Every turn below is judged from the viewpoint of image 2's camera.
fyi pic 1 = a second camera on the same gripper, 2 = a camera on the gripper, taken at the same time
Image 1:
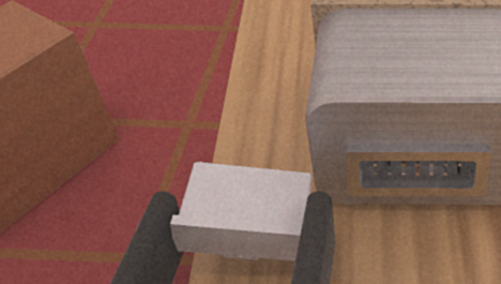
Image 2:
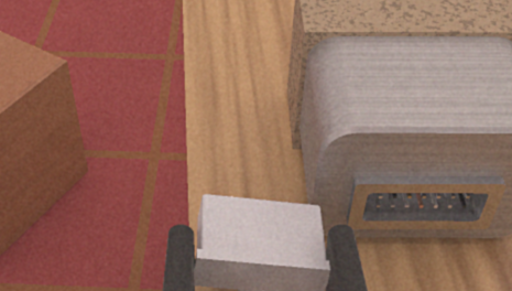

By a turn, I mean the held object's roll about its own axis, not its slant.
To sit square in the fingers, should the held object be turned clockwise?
No
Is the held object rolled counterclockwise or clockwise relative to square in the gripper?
Clockwise
